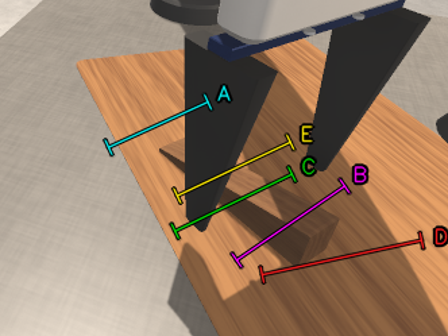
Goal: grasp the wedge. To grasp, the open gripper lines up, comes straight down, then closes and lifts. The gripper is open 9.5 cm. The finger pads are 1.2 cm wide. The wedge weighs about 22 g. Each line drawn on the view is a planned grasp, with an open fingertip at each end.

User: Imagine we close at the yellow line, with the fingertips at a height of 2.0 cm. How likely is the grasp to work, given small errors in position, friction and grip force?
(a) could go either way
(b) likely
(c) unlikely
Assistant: c
